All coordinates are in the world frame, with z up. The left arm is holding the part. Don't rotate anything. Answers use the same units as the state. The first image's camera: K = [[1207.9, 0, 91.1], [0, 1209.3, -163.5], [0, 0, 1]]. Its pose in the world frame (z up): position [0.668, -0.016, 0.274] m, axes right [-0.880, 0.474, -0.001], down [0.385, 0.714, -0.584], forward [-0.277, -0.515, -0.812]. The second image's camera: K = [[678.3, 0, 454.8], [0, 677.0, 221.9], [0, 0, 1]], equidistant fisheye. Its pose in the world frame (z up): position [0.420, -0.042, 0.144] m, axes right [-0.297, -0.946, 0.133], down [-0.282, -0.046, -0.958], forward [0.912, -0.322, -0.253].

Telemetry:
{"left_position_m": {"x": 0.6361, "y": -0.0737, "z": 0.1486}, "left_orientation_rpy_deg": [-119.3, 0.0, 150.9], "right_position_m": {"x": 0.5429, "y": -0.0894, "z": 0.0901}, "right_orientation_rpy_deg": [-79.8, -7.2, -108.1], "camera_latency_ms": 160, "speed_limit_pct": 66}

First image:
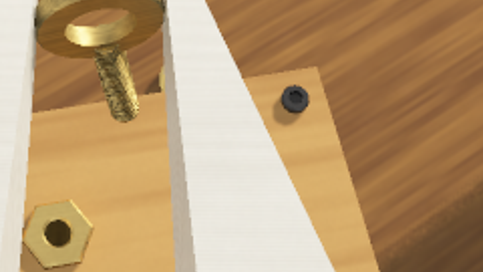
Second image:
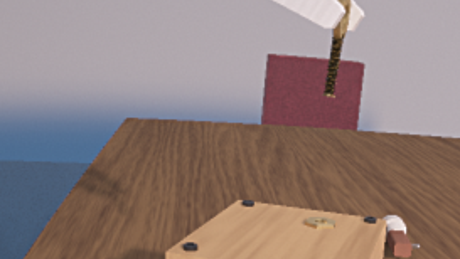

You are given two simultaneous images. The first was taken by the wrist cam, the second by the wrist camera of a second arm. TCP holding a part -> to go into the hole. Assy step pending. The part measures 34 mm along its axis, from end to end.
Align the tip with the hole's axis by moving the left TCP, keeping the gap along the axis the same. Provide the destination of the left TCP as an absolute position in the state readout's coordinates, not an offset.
{"x": 0.6458, "y": -0.0764, "z": 0.1486}
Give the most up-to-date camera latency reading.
160 ms
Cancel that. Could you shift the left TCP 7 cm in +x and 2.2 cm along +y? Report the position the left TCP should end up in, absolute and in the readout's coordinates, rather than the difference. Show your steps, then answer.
Now at {"x": 0.6361, "y": -0.0737, "z": 0.1486}
Move by {"x": 0.0700, "y": 0.0220, "z": 0.0000}
x: 0.6361 + 0.0700 = 0.7061
y: -0.0737 + 0.0220 = -0.0517
z: 0.1486 + 0.0000 = 0.1486
=> {"x": 0.7061, "y": -0.0517, "z": 0.1486}
